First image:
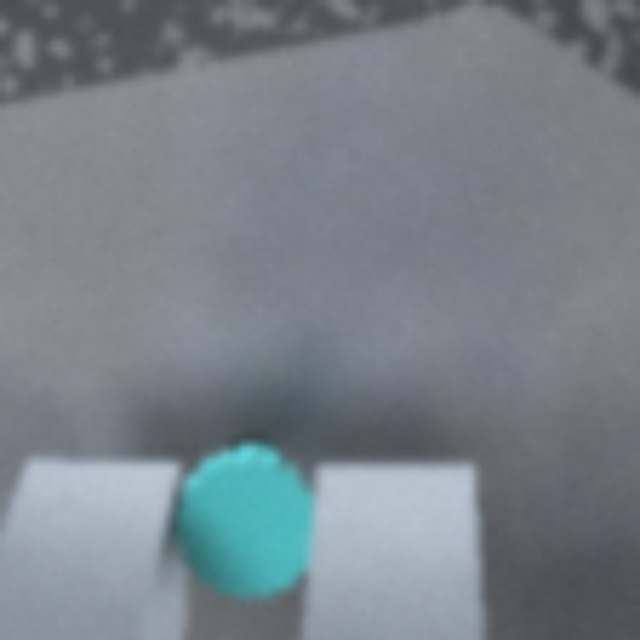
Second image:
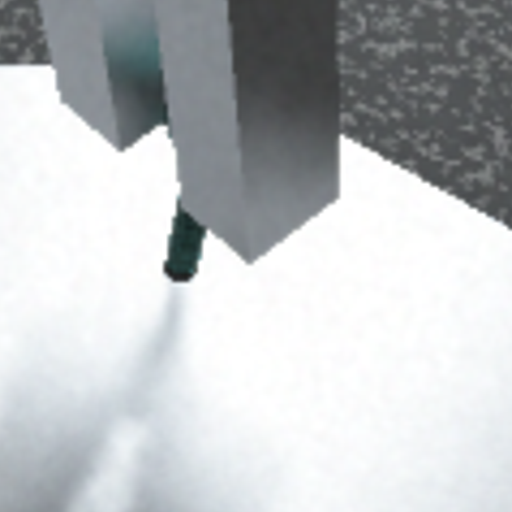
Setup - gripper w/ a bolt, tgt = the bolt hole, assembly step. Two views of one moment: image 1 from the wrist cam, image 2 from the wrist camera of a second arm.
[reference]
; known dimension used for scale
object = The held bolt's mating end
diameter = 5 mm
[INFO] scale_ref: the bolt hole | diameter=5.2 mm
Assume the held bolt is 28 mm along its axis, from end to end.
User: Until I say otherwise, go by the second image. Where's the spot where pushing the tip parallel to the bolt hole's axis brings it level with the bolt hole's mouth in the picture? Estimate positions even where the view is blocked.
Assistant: (180, 271)

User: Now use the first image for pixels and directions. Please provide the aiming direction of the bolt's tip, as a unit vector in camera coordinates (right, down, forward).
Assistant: [-0.05, 0.04, 1.00]

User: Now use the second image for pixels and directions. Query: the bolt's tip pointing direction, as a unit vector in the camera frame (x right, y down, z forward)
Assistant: [-0.04, 0.62, 0.78]

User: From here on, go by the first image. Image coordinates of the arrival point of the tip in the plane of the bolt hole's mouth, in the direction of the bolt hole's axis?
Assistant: (256, 465)

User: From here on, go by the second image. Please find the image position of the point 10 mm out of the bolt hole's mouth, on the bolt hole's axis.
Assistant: (188, 215)

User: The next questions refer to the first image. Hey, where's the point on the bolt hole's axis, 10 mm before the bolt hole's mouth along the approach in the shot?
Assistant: (243, 482)

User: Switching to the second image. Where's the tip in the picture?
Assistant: (182, 261)

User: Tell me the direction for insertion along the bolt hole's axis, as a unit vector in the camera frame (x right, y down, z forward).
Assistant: [-0.01, 0.65, 0.76]

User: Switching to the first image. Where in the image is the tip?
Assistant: (255, 469)

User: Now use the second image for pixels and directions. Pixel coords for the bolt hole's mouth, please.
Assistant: (180, 269)

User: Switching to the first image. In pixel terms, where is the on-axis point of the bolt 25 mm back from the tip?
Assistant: (247, 521)

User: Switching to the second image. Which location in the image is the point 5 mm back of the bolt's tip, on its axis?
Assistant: (187, 235)

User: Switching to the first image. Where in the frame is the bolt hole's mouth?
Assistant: (252, 462)
